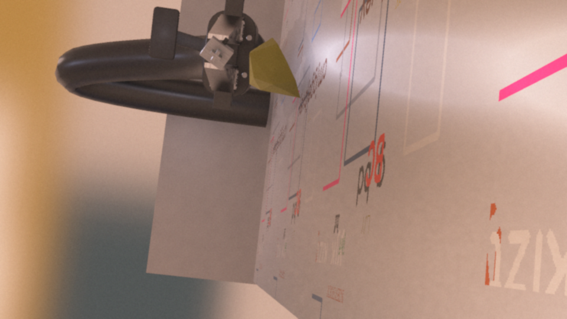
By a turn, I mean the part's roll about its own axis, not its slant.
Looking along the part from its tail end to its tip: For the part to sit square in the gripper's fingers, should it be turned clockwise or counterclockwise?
Clockwise

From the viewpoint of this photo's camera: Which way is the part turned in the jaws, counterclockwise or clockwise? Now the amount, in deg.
29° clockwise

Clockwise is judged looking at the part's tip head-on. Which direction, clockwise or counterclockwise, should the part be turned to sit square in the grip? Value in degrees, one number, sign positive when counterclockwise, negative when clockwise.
29

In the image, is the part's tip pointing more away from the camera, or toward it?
Toward
